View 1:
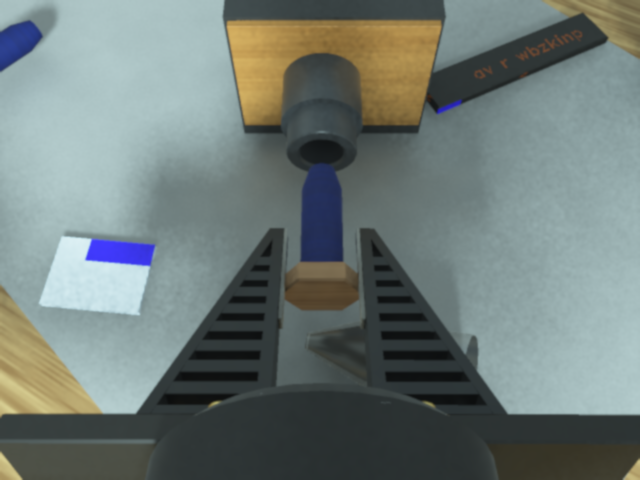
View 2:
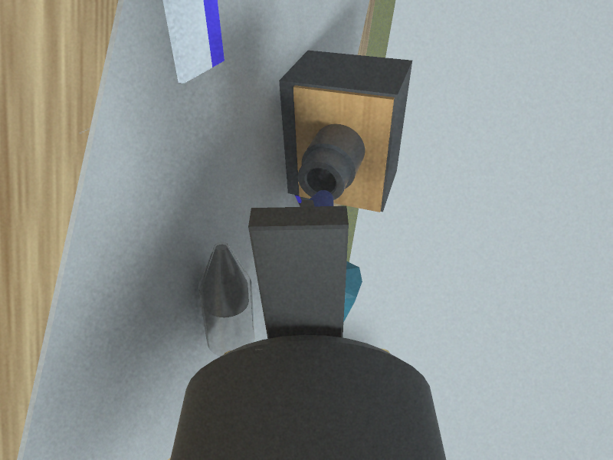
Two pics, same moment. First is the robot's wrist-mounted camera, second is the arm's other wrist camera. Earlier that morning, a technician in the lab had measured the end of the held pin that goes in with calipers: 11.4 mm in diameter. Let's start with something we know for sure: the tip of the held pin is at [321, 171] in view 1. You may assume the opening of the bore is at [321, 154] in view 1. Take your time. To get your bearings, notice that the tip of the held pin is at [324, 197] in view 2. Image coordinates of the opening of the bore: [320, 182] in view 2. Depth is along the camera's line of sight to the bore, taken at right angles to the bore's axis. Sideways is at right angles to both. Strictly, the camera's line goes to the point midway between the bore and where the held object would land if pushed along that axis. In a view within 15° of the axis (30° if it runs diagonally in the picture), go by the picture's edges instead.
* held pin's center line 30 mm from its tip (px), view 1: [321, 264]
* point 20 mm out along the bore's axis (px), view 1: [321, 211]
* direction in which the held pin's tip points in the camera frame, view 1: [0.00, -0.87, 0.49]
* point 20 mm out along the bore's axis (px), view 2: [305, 210]
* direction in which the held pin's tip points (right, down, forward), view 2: [0.30, -0.66, 0.69]
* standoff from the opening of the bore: 0.010 m
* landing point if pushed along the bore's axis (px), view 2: [331, 184]
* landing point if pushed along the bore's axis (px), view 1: [321, 144]
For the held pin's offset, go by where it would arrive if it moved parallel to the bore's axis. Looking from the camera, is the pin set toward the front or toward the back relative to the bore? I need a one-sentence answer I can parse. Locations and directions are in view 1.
It is set toward the front.
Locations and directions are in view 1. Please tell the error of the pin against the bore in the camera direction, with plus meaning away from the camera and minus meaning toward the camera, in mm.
-5 mm
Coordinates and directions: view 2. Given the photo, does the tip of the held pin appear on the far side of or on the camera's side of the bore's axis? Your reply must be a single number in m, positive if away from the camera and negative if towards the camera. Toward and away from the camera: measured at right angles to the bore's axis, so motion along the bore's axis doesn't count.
-0.002
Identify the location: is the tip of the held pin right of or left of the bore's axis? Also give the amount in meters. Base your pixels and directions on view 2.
right, 0.005 m
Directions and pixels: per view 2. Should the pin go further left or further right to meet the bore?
left
